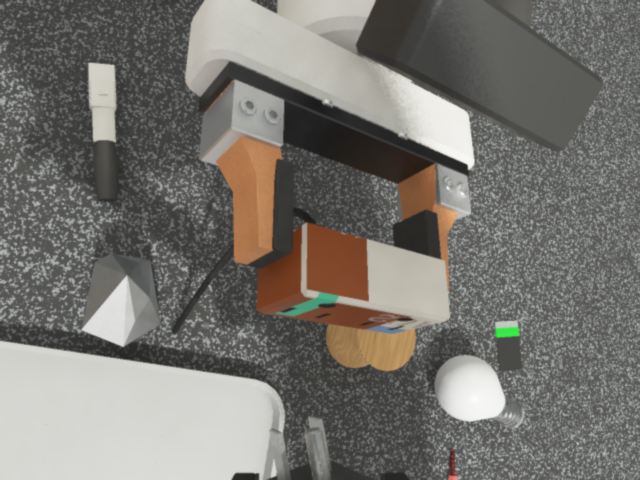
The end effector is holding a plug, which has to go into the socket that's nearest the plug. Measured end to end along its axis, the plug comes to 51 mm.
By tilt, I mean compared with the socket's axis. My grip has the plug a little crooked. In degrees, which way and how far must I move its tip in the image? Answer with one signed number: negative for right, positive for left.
-11°
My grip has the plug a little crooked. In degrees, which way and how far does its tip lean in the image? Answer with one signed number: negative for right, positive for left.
11°
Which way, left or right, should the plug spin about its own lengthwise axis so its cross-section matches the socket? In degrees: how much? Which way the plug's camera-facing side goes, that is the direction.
9° right
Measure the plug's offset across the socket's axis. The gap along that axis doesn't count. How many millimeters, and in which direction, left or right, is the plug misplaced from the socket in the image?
3.3 mm, left
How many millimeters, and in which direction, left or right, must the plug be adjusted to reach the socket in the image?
3.3 mm, right
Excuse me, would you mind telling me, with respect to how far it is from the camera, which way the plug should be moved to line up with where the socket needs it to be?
Nearer the camera
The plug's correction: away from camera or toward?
Toward the camera.
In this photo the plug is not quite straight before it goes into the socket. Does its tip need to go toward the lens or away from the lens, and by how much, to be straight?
Away from the lens, 17°
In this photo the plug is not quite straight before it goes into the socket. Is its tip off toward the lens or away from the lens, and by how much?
Toward the lens, 17°
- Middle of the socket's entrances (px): (315, 309)
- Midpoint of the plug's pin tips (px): (303, 426)
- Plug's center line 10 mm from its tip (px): (310, 462)
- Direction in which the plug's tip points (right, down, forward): [-0.19, -0.98, 0.07]
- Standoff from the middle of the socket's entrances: 0.0326 m
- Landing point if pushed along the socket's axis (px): (304, 311)
